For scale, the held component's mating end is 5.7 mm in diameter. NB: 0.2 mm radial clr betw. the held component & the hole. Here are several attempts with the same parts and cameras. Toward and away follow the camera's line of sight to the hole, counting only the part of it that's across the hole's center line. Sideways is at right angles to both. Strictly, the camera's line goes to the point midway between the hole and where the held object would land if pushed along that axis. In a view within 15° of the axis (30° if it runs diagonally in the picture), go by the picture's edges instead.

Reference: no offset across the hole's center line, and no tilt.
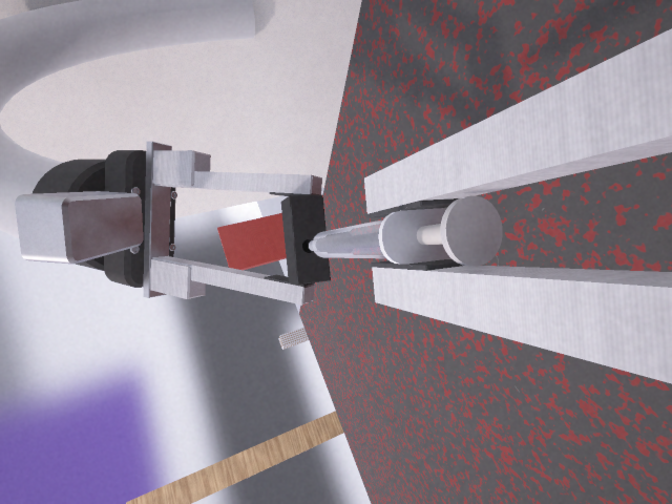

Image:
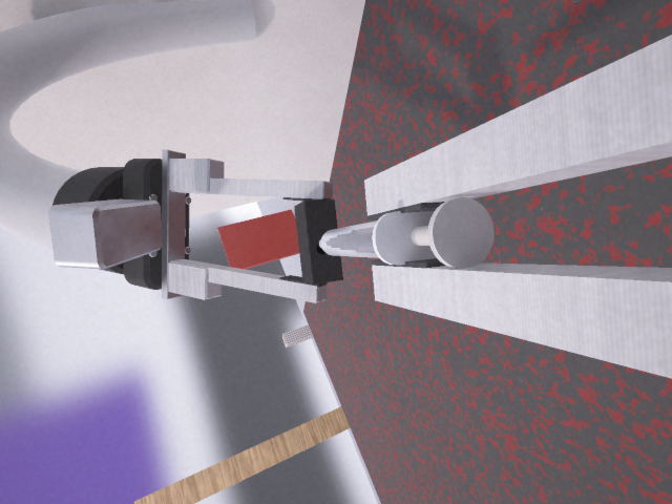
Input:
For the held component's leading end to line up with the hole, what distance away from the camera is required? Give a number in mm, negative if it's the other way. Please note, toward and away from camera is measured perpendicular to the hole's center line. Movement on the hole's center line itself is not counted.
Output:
4
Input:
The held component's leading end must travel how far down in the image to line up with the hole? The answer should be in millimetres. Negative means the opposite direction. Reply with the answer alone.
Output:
2
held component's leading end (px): x=324, y=243
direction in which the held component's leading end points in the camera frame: [-0.28, -0.01, 0.96]

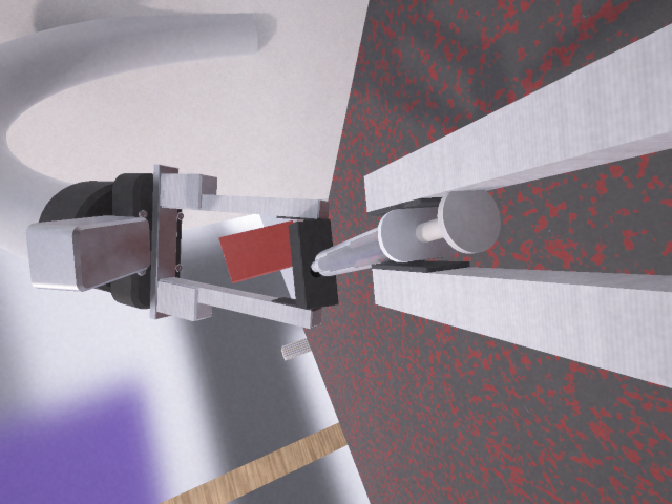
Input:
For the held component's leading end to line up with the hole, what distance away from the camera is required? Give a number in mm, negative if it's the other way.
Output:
2
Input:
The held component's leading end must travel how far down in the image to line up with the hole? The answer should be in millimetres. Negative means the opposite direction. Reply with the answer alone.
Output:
2
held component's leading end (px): x=316, y=266
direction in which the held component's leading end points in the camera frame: [-0.33, 0.12, 0.94]

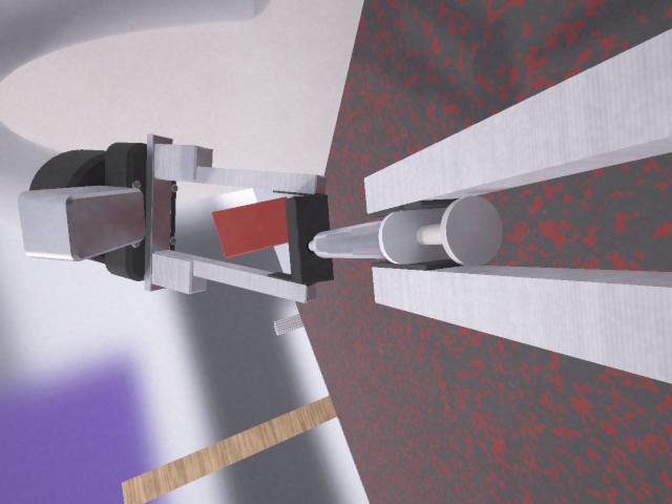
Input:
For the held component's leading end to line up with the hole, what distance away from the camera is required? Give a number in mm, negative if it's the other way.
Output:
2
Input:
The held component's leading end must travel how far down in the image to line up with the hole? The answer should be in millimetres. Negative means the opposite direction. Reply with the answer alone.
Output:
0
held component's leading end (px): x=313, y=245
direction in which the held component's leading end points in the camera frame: [-0.34, 0.01, 0.94]

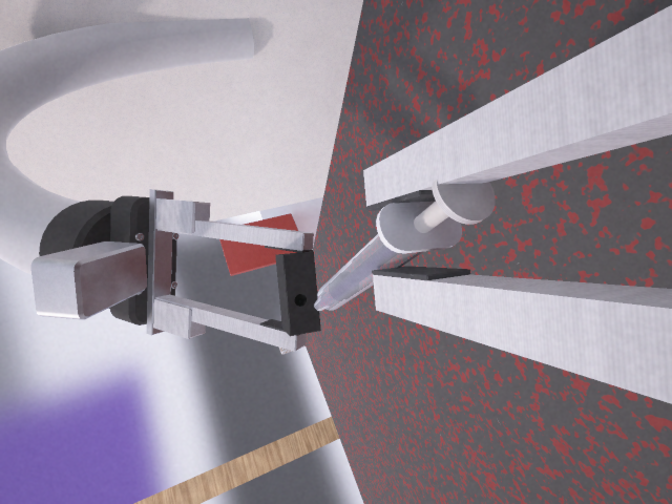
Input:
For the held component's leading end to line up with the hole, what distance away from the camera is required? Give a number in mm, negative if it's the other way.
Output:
-1
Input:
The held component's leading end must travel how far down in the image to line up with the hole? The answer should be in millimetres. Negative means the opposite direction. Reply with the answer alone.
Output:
1
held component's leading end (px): x=319, y=305
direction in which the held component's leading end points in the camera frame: [-0.31, 0.34, 0.89]

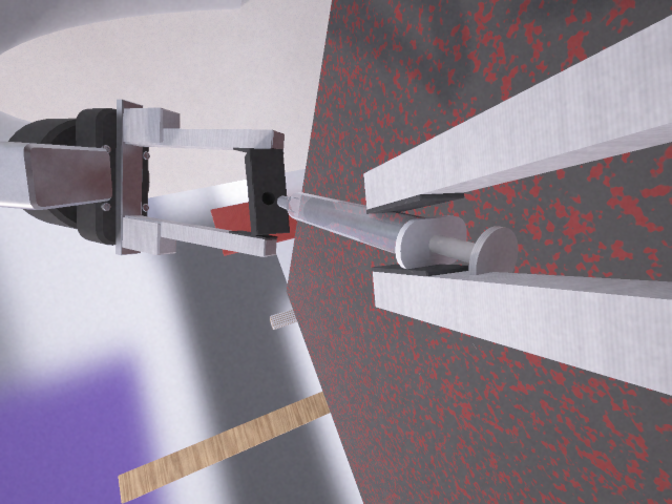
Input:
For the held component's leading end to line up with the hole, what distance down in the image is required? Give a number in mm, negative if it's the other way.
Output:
-4
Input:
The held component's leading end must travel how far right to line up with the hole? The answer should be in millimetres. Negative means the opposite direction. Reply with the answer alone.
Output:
-2
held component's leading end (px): x=282, y=201
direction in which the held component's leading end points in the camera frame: [-0.53, -0.23, 0.82]

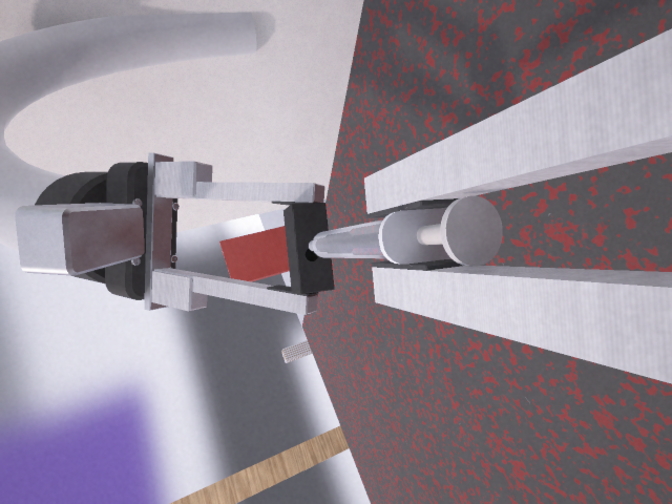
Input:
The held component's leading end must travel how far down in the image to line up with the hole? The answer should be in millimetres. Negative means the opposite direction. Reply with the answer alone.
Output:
4
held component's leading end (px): x=313, y=245
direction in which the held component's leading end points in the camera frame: [-0.34, 0.01, 0.94]

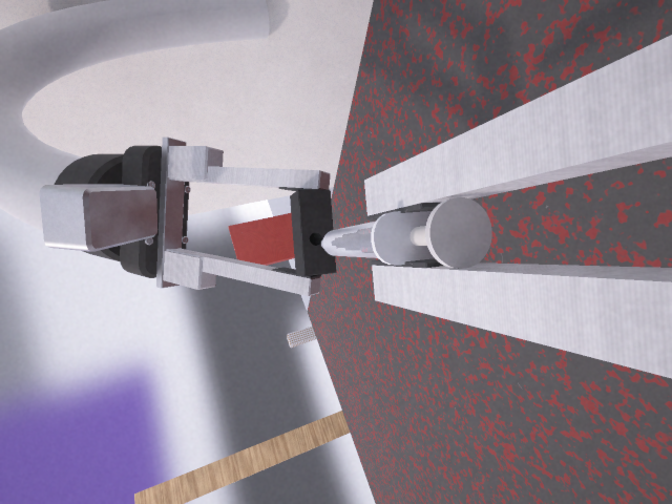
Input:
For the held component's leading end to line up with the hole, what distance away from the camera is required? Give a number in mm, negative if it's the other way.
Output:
-1
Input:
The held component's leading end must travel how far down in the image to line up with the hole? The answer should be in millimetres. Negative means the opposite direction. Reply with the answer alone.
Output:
-3
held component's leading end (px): x=326, y=243
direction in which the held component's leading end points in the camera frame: [-0.26, 0.00, 0.96]
